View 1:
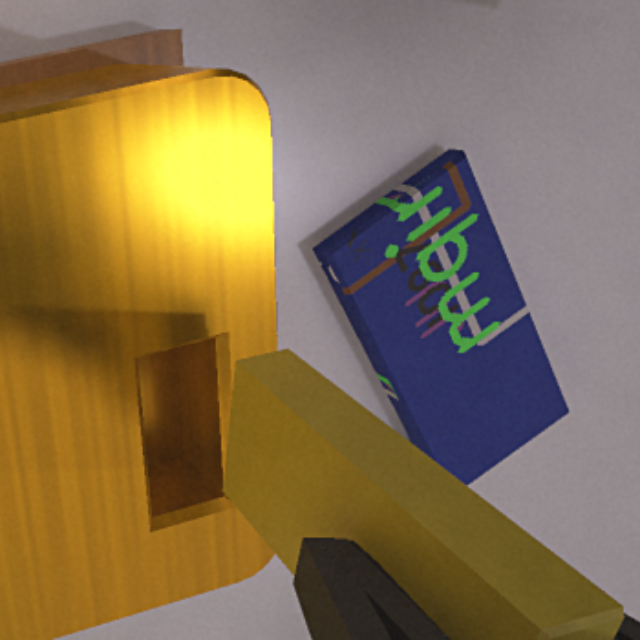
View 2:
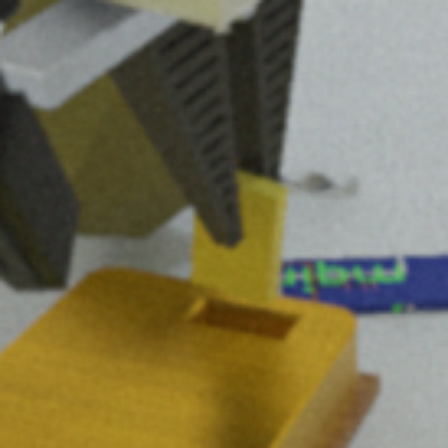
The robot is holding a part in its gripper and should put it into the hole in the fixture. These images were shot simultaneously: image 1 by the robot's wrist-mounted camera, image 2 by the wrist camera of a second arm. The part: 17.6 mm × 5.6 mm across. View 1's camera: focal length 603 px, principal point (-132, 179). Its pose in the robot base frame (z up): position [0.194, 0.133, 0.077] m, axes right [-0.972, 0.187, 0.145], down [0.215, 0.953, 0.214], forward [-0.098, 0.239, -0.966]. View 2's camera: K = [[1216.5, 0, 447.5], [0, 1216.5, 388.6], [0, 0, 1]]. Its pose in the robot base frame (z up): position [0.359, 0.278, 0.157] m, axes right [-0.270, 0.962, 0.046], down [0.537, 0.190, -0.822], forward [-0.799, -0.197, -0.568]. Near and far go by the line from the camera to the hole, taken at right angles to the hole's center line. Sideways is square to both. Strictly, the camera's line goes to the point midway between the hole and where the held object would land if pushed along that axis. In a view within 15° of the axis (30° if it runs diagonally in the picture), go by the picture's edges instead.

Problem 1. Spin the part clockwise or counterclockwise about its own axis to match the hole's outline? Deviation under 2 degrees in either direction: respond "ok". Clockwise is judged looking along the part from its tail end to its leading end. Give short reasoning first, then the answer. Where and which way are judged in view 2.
Across its leading end, its midline runs from (196, 275) to (272, 300)
Matched to the hole, that would run from (195, 275) to (272, 300)
So it's rolled about 1° clockwise
Answer: ok

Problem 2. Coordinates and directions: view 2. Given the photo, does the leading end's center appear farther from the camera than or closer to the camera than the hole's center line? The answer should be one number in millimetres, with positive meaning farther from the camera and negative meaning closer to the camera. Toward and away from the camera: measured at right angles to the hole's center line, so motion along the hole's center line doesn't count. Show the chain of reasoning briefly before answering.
View 2: leading end at (234, 287), hole at (242, 318)
View 1: leading end at (251, 420), hole at (188, 435)
Let g be the gap along the axis, d the offset away from view 2's camera, and s the offset to the right in view 2
s ≈ -1.4 mm
In view 2 it looks 6.4 mm out along the axis: 0.85 g + 0.52 d = 6.4
In view 1 it looks -5.6 mm across the axis (down is positive): -0.99 d + 0.17 s = -5.6
Solving: g = 4.2 mm, d = 5.4 mm
Answer: +5.4

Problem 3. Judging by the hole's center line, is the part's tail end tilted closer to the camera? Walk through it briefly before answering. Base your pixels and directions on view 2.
If it were straight, the part would be seen about 60° from end-on
It's seen about 56° from end-on
Its tail end leans 60 - 56 = 4° closer to the camera, so its leading end points farther from the camera
Answer: Yes

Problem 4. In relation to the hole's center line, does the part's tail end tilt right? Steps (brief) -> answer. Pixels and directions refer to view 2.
Leading end at (234, 287)
20 mm back along its center line: (240, 205)
If it were straight, that would be at (228, 201)
The difference has a component of 11.8 px right
At about 5.03 px/mm, that's 11.8 / 5.03 = 2.3 mm
Its tail end leans asin(2.3 / 20) = 7° that way, so its leading end points left
Answer: Yes

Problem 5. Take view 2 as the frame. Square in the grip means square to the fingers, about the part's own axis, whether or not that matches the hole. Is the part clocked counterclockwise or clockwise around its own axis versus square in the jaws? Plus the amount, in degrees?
9 degrees counterclockwise
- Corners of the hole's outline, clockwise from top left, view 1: (142, 362), (221, 341), (229, 502), (157, 523)
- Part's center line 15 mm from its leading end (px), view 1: (386, 552)
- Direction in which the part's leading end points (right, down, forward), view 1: [-0.15, -0.35, 0.93]
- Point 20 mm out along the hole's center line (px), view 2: (237, 232)
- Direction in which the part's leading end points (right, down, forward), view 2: [-0.17, 0.78, 0.61]
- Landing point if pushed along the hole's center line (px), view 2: (235, 305)
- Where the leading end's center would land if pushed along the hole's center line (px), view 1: (222, 397)

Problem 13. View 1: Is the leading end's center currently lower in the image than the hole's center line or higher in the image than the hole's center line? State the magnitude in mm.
5.7 mm higher

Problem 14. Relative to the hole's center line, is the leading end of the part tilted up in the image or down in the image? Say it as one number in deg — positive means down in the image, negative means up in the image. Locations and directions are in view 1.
-6
